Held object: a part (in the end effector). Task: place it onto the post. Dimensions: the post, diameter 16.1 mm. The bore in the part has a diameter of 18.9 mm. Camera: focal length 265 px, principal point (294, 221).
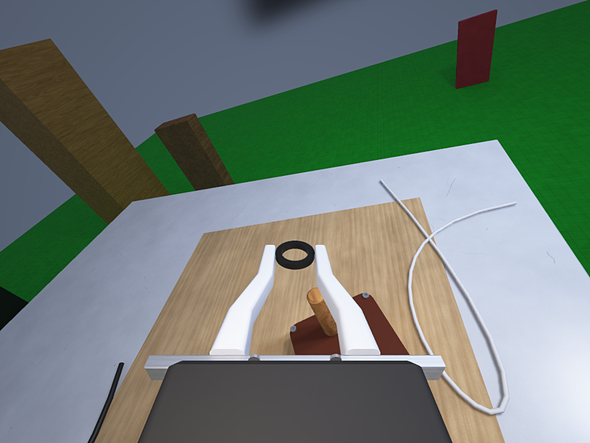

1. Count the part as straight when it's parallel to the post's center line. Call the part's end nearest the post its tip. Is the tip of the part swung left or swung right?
It's swung left.
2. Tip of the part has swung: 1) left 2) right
1
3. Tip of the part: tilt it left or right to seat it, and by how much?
Right by 20°
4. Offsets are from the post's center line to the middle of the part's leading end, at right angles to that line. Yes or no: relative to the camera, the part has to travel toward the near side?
No
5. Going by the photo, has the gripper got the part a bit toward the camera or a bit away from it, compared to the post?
A bit toward the camera, 4.8 mm.
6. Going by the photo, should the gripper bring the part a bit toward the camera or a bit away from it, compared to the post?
A bit away from the camera, 4.8 mm.
